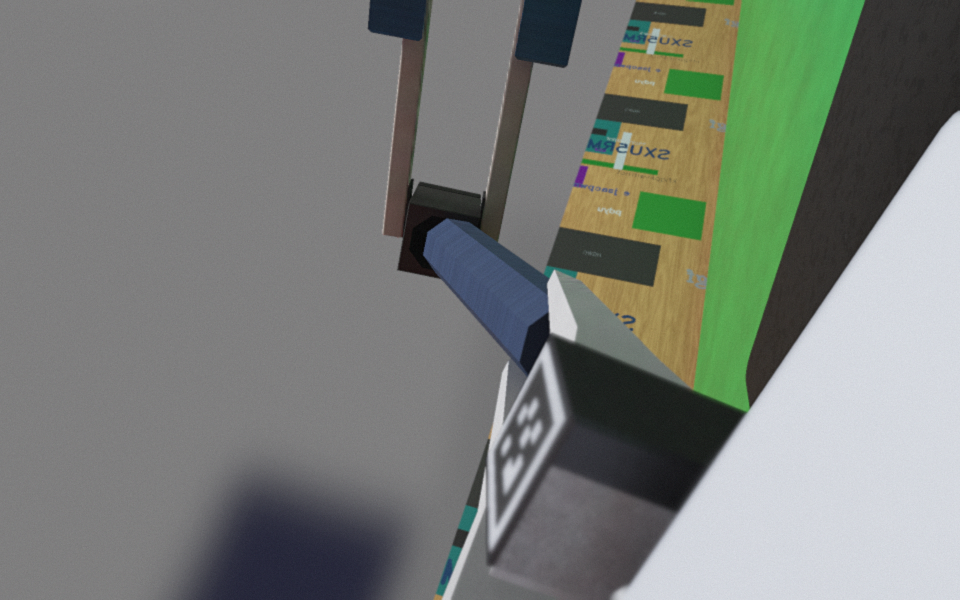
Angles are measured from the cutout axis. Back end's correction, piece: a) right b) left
b

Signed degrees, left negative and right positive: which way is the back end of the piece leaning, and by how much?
+17.3°

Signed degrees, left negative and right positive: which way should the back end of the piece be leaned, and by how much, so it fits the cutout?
-17.3°

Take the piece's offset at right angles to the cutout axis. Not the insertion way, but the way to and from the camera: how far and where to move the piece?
2 mm farther from the camera

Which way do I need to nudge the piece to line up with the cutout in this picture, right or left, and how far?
Left, 5 mm

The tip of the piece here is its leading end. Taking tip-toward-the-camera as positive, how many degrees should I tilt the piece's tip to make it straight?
5.5 degrees

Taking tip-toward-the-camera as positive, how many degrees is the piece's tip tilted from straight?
-5.5 degrees
